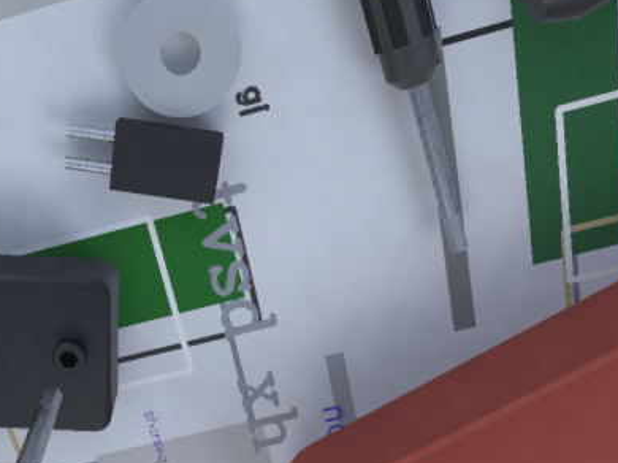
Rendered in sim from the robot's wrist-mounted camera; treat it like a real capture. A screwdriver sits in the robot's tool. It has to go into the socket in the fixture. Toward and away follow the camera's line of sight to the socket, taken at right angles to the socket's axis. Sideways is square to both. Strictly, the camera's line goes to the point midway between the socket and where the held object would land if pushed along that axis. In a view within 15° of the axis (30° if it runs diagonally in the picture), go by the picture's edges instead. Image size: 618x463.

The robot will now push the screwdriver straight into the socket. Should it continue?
No. Shift the screwdriver 0.0005 m farther from the camera. Then slide it straight in.

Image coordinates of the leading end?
(53,394)

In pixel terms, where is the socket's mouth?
(68,359)

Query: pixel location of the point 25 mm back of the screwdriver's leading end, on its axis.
(35,444)

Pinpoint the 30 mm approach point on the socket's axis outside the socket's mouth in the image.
(48,408)

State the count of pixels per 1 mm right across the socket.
3.9

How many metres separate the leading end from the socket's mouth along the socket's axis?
0.0237 m

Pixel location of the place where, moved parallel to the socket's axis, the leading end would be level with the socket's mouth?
(68,357)

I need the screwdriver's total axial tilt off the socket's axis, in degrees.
2 degrees
